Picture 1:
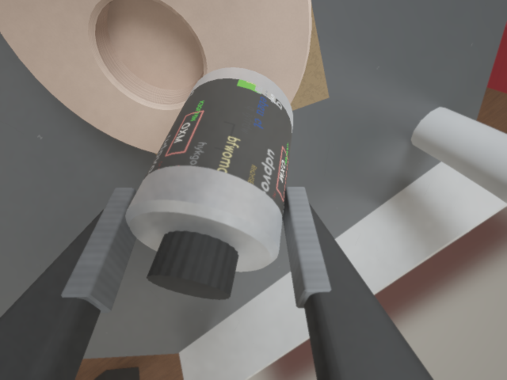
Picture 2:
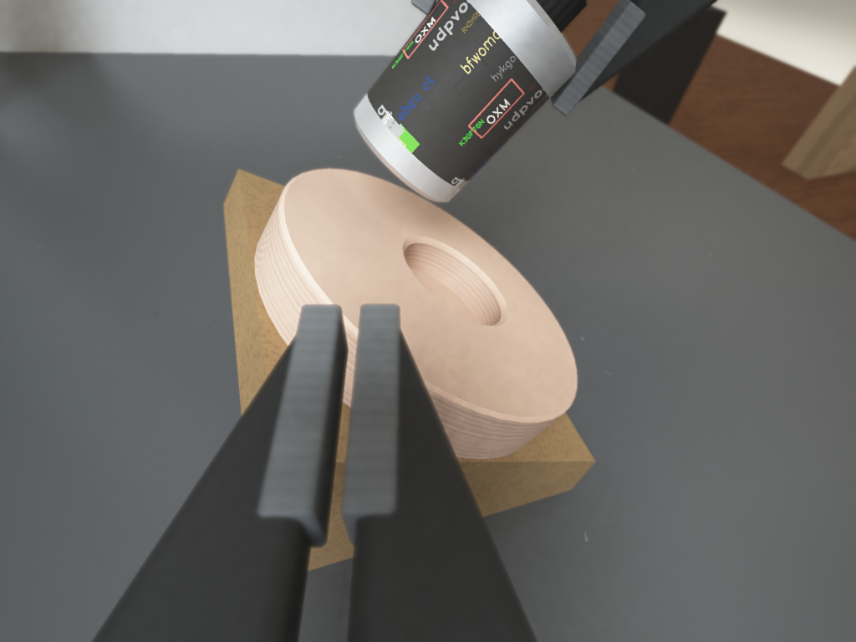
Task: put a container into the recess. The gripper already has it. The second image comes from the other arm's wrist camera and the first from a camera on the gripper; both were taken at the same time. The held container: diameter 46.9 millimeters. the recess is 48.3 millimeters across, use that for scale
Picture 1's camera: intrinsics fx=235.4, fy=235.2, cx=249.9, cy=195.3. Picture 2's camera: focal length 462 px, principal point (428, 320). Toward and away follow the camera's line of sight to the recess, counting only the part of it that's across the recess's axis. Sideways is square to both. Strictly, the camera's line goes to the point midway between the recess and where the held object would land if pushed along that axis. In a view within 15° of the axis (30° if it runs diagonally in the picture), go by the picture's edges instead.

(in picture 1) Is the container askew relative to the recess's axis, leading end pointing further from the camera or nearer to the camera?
Nearer

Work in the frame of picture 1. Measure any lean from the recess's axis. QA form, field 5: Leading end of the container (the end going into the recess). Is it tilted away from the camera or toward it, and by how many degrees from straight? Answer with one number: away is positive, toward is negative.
-4°

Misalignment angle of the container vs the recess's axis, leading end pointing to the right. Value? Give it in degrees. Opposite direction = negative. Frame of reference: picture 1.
8

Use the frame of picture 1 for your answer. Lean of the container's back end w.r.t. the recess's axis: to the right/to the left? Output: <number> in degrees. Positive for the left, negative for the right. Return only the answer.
8
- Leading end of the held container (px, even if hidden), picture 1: (241, 117)
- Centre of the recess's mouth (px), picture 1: (151, 62)
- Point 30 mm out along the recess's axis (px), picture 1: (132, 99)
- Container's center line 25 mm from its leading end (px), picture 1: (228, 157)
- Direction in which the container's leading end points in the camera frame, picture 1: [0.17, -0.82, 0.55]
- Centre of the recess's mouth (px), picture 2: (457, 278)
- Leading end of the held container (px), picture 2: (401, 159)
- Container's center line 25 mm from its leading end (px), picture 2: (447, 105)
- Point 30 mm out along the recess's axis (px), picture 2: (503, 221)
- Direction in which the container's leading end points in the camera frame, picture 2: [-0.68, 0.60, 0.43]
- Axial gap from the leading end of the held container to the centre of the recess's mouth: 2.5 cm
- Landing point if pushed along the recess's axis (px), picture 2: (369, 211)
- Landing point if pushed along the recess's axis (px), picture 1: (242, 86)
